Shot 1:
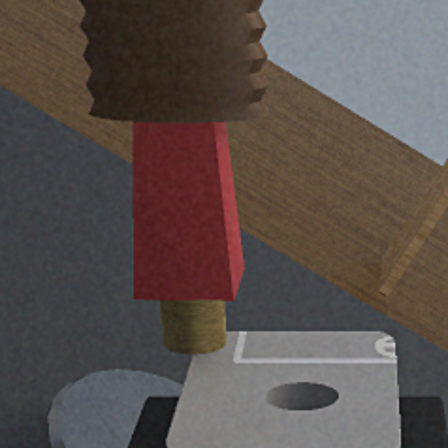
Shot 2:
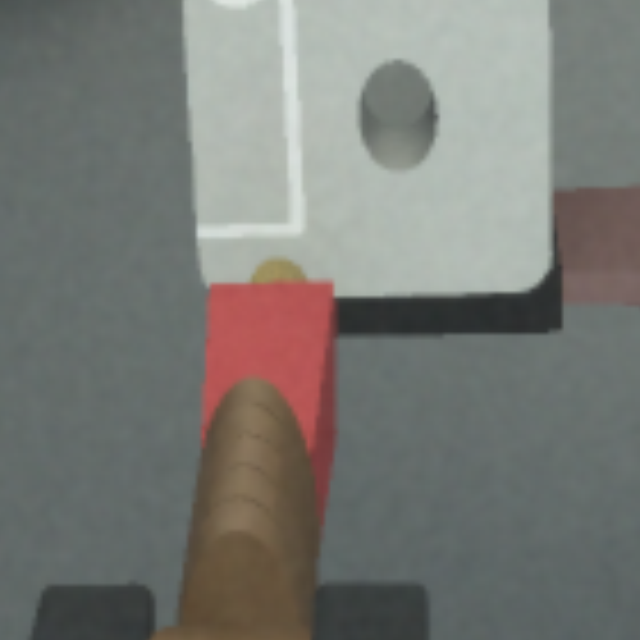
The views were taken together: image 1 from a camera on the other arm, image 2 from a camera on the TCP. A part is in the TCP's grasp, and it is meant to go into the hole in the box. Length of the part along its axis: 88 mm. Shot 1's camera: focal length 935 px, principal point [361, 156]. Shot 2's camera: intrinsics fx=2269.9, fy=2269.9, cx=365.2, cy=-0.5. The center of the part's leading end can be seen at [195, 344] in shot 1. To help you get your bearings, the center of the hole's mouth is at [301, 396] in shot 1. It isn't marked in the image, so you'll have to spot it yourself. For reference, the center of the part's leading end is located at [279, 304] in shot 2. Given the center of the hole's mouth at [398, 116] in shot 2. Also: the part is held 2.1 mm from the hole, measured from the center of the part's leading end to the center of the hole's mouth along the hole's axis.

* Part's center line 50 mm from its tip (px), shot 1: [176, 78]
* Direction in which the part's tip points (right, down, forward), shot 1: [0.00, 0.94, 0.34]
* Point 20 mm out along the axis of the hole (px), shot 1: [299, 291]
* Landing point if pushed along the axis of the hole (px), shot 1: [195, 354]
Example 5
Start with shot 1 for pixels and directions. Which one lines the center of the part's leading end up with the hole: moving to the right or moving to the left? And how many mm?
Right, 18.2 mm
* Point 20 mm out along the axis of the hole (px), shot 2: [399, 194]
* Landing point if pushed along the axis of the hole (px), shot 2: [280, 295]
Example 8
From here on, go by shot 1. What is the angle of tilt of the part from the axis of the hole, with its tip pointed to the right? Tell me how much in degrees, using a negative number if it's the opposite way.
0
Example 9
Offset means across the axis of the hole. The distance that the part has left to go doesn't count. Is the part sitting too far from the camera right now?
Yes
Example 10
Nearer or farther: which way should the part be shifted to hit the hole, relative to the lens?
Nearer
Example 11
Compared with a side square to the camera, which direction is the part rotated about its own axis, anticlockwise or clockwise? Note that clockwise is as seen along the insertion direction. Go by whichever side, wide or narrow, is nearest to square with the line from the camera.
Clockwise
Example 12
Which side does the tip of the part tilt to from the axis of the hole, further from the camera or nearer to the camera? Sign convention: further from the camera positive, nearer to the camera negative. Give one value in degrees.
0
